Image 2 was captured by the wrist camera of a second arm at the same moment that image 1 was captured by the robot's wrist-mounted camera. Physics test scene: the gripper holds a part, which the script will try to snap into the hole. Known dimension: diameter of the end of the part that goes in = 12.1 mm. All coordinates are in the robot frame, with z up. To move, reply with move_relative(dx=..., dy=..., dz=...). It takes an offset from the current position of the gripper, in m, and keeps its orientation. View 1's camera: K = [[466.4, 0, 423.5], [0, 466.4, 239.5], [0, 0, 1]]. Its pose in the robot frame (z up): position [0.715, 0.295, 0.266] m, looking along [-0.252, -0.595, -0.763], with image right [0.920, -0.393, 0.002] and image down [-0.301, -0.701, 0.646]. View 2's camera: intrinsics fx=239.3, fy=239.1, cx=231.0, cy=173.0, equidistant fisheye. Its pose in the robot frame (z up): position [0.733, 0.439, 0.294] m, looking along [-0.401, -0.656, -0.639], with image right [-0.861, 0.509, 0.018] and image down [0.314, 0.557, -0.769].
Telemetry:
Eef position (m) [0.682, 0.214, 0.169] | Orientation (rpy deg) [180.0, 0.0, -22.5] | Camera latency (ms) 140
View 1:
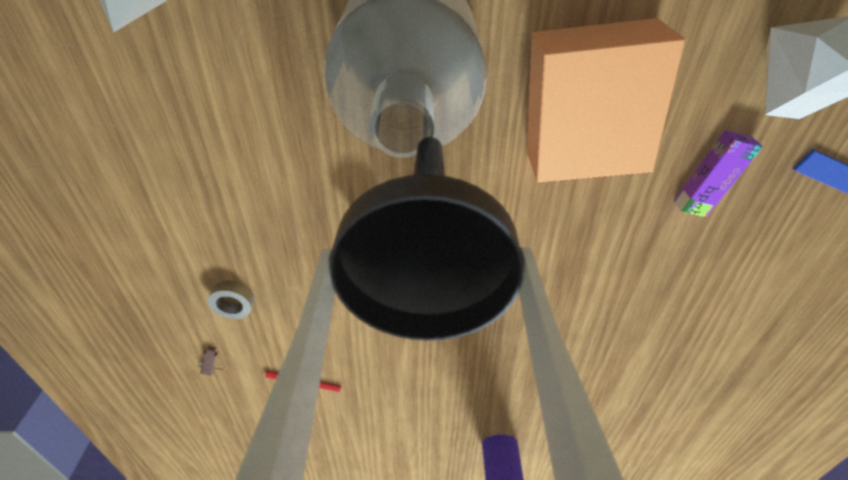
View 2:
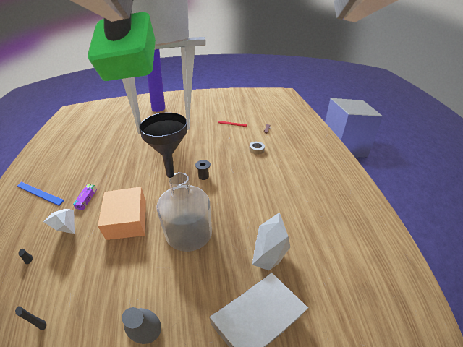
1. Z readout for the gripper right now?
0.169
